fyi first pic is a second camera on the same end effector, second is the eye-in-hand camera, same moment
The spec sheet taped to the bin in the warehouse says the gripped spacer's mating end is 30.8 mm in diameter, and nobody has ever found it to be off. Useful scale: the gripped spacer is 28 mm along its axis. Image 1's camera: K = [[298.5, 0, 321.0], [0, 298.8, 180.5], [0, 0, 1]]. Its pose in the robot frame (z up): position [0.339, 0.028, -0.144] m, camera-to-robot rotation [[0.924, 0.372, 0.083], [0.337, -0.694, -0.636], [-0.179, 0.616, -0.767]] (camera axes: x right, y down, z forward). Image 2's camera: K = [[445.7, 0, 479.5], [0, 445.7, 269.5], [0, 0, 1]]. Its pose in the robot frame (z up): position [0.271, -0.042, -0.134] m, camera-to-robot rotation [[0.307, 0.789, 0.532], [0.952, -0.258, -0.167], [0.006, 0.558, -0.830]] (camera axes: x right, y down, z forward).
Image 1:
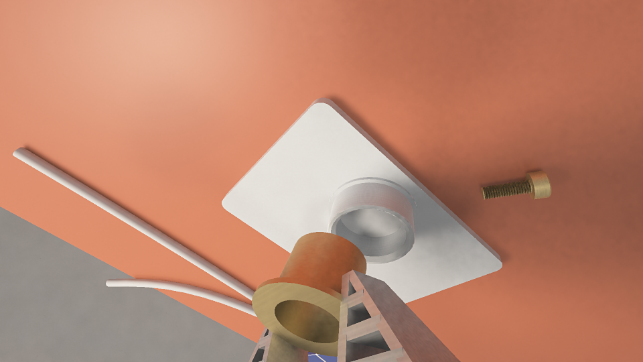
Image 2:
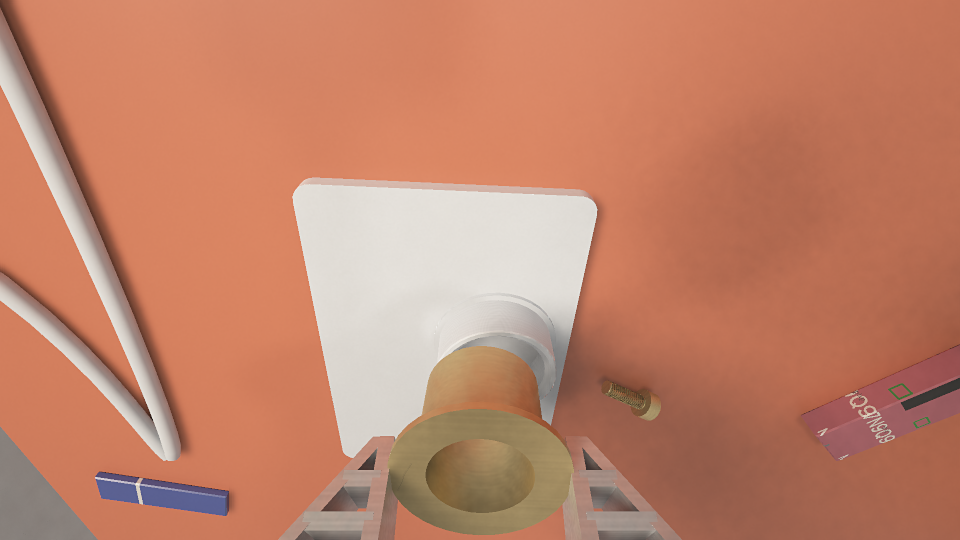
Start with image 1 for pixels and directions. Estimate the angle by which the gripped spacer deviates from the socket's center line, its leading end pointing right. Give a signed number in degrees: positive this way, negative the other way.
6.2
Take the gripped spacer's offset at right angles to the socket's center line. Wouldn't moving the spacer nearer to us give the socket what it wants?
No
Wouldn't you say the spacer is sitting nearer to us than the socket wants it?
Yes
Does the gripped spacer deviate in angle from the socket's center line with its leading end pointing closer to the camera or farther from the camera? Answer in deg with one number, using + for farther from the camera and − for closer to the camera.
2.5
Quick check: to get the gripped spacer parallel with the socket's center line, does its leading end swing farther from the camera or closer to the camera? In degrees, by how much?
2.5 deg closer
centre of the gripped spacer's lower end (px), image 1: (329, 259)
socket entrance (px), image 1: (369, 237)
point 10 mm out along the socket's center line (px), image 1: (368, 254)
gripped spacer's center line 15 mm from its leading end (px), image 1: (318, 290)
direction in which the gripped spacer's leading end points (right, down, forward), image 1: [0.28, -0.56, 0.78]
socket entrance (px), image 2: (496, 376)
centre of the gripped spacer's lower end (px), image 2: (482, 390)
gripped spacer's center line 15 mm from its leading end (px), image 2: (481, 433)
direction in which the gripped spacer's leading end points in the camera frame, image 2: [0.02, -0.46, 0.89]
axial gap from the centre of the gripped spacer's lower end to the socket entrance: 20.2 mm
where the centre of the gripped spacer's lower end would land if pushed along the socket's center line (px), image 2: (481, 340)
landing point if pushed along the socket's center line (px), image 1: (336, 223)
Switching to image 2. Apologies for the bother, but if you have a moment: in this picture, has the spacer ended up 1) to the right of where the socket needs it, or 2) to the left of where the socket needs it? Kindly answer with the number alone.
2
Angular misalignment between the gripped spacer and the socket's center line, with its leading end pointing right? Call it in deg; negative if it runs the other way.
1.4
